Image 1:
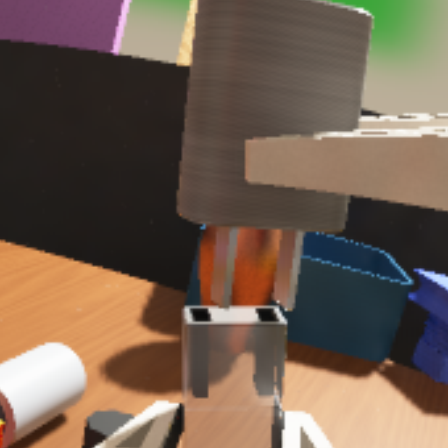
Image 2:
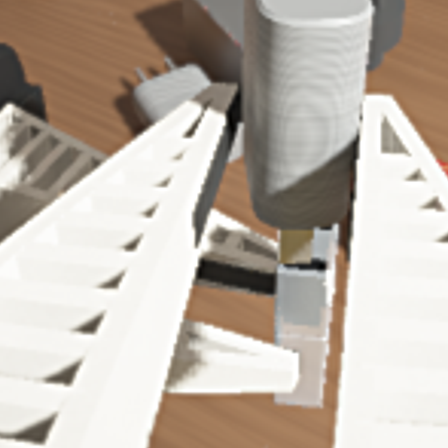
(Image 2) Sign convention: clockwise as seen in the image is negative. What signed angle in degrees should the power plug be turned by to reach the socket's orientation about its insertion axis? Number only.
-15
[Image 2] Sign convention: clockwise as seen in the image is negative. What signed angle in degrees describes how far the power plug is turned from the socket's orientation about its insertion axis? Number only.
15
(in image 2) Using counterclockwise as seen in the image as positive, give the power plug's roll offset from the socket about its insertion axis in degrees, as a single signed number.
15
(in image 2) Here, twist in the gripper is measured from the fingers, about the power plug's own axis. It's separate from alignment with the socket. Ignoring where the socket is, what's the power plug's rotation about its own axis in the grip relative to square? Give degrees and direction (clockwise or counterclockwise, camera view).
15° counterclockwise
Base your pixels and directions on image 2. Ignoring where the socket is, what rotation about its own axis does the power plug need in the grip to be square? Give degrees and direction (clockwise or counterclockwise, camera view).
15° clockwise
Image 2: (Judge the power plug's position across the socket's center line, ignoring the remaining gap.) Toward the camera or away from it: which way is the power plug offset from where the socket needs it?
Toward
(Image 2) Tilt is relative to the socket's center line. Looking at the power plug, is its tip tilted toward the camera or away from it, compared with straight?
away
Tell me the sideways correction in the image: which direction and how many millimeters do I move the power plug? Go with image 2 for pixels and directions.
Right, 3.9 mm
